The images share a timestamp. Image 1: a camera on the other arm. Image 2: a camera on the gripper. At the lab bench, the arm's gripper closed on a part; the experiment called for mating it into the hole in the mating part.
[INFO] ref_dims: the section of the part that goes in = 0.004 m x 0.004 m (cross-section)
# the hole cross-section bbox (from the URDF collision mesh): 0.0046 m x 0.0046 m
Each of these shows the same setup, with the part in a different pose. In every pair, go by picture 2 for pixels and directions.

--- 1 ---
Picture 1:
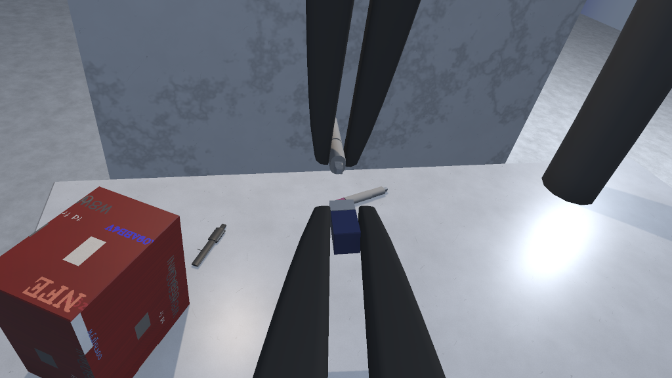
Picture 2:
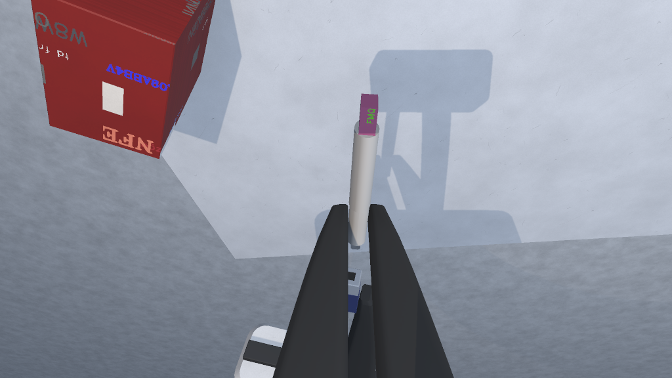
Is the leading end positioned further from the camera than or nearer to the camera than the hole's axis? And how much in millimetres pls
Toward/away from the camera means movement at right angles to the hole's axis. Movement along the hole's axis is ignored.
Nearer, 4 mm

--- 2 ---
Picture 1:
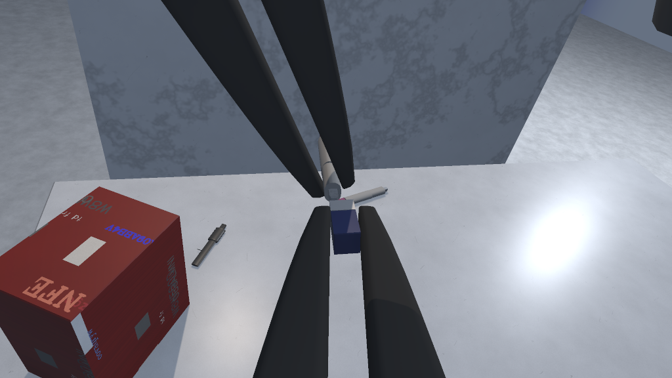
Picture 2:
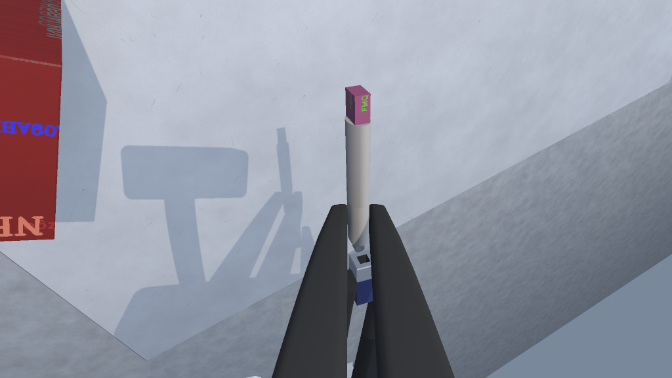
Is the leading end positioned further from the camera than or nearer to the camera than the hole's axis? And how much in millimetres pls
Nearer, 1 mm

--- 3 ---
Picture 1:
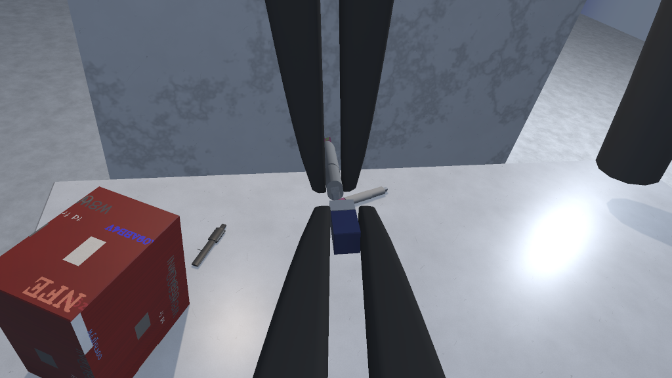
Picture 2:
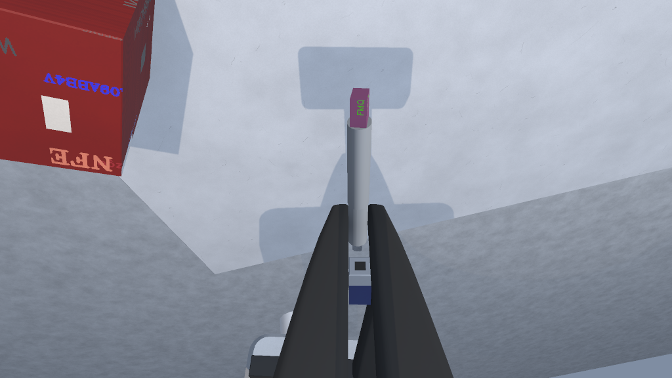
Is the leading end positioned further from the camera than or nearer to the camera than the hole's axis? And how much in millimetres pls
Further, 1 mm

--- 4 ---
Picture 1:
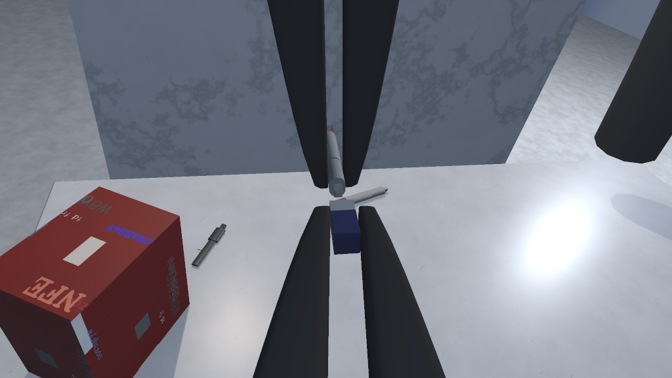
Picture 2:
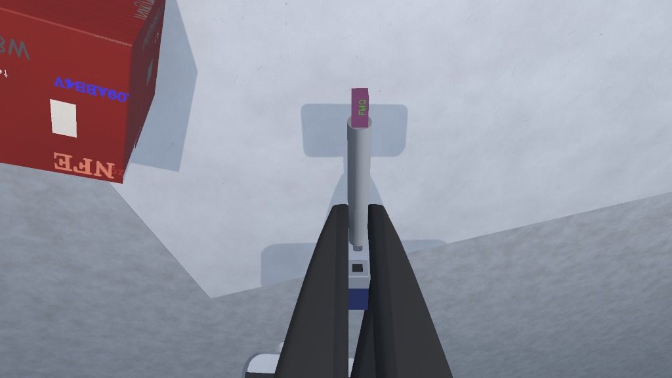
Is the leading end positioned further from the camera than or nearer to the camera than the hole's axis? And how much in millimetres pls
0 mm

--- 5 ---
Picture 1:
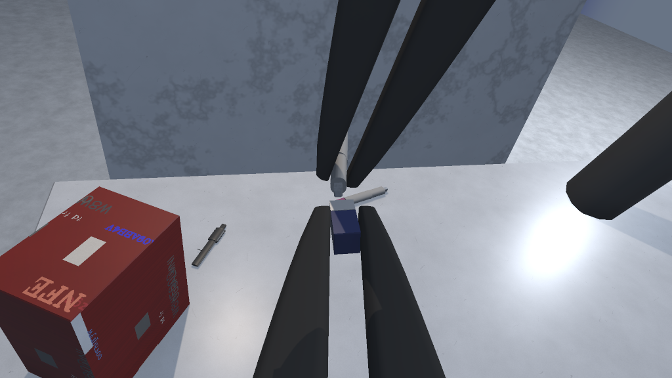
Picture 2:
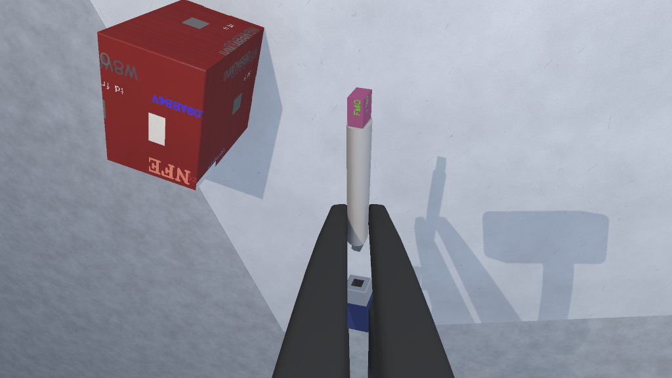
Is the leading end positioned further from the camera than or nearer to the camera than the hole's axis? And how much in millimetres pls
Further, 3 mm
